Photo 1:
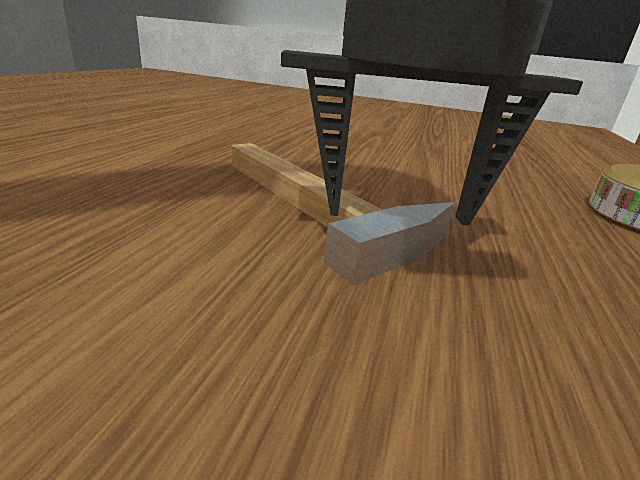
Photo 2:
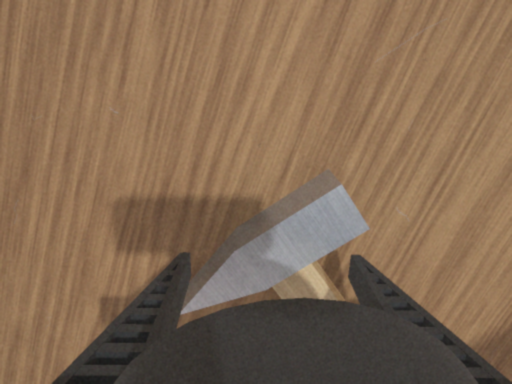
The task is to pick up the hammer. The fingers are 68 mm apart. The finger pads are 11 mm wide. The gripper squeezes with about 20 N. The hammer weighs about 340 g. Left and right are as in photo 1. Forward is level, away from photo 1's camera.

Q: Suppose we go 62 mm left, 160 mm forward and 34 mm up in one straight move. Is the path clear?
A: Yes
